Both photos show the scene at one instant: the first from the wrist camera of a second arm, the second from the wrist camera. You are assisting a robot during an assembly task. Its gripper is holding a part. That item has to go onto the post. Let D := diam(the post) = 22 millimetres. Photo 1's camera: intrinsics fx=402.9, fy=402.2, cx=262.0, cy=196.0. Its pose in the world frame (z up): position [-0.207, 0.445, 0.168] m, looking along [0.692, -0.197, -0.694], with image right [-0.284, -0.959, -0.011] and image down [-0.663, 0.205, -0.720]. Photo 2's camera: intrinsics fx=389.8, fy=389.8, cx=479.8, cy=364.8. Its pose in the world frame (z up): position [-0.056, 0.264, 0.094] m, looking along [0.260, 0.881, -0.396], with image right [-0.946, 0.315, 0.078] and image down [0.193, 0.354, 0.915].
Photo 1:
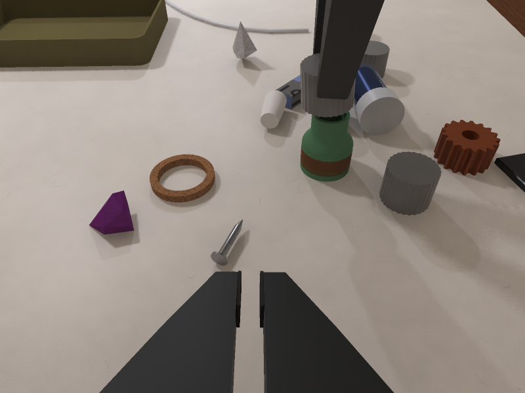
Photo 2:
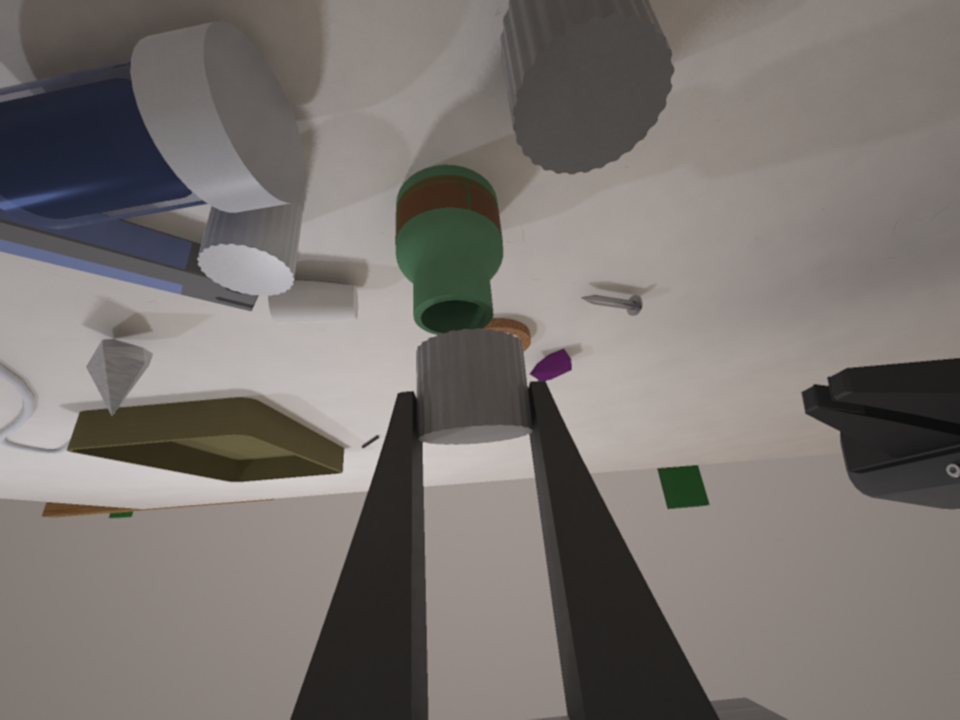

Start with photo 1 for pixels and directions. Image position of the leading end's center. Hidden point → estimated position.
[327, 103]
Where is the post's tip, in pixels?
[331, 112]
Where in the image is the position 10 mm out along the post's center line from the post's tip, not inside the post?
[332, 97]
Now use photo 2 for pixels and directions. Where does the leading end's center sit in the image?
[469, 350]
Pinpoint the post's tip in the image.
[453, 318]
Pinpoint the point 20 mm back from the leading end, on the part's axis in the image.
[474, 423]
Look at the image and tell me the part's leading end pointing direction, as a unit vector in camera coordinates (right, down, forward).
[-0.07, -0.94, 0.32]
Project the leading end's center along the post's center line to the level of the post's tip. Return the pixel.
[467, 323]
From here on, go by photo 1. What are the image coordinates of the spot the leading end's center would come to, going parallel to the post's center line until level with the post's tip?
[325, 116]
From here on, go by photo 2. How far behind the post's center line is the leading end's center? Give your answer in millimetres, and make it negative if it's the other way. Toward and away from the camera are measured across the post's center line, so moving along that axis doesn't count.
+3.4
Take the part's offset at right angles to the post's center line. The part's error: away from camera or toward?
Away from the camera.
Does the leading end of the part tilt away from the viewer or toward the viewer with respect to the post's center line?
toward
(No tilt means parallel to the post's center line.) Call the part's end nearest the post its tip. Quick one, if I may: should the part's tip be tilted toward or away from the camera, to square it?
Away
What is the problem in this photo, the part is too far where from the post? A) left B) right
B
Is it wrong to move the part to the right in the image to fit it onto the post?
Yes
